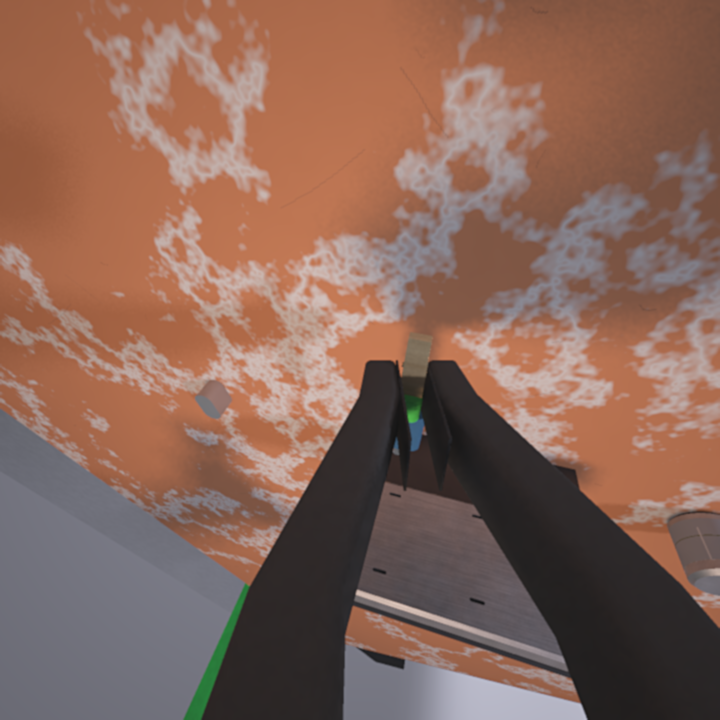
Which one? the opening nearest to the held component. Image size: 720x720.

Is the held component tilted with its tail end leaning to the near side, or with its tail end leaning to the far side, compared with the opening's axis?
near side

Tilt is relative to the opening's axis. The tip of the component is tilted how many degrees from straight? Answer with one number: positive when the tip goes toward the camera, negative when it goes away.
-6.2°
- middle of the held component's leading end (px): [399, 454]
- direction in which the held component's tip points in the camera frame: [0.00, 0.67, 0.74]
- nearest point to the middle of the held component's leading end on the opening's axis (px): [402, 455]
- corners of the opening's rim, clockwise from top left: [389, 492], [401, 495], [400, 497], [389, 494]
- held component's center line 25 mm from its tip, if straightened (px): [406, 414]

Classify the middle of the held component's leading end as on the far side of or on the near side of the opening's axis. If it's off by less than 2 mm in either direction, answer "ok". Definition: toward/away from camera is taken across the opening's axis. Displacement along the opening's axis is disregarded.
ok
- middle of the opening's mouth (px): [395, 494]
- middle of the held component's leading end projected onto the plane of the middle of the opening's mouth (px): [392, 493]

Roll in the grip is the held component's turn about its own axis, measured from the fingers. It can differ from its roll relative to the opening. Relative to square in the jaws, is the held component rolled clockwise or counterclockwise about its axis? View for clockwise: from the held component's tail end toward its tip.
clockwise
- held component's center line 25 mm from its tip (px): [405, 420]
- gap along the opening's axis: 32.4 mm
